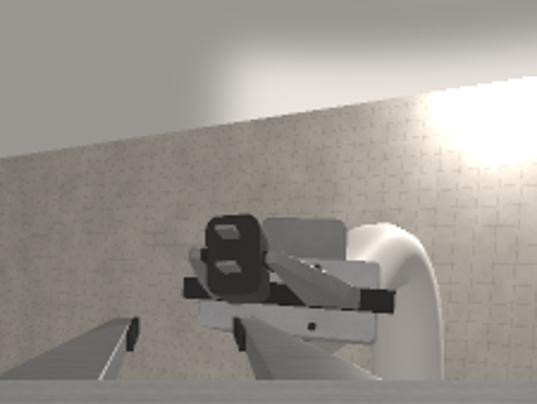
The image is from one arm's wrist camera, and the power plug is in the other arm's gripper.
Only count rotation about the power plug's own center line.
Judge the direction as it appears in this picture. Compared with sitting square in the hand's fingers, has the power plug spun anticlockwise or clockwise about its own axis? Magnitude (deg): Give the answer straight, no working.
anticlockwise, 7 degrees
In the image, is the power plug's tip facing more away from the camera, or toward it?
toward
